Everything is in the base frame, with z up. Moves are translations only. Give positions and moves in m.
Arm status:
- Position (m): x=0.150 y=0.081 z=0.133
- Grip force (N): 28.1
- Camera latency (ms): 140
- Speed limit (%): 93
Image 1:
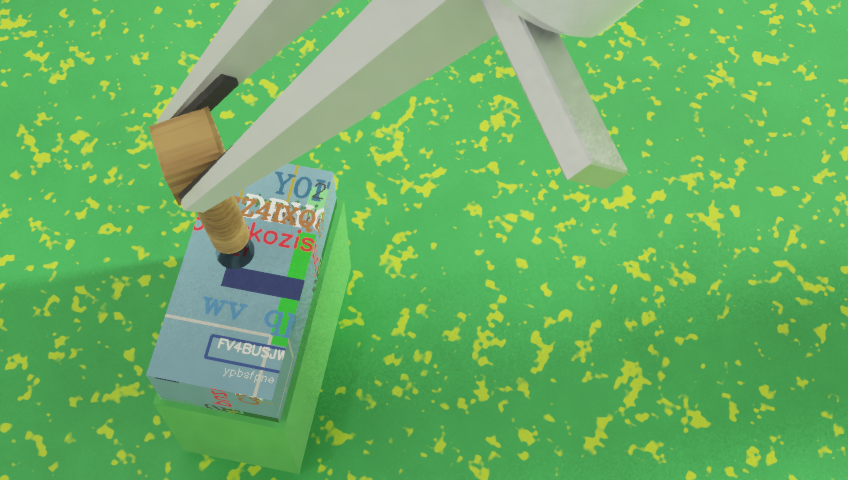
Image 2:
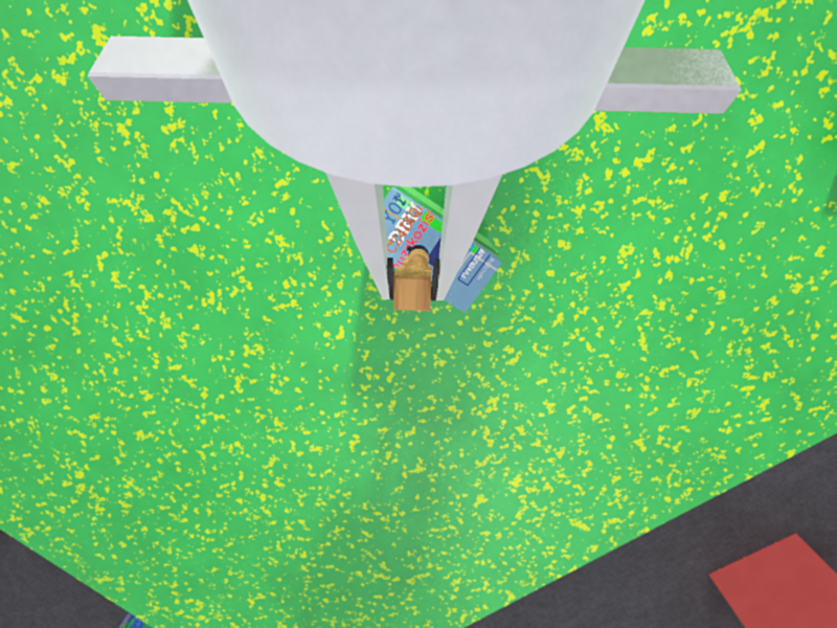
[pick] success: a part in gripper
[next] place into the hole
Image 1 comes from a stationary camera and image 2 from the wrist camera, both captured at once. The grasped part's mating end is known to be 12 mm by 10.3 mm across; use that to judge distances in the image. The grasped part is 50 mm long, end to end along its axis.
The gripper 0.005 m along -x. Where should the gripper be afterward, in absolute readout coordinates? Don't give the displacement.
x=0.145 y=0.081 z=0.133
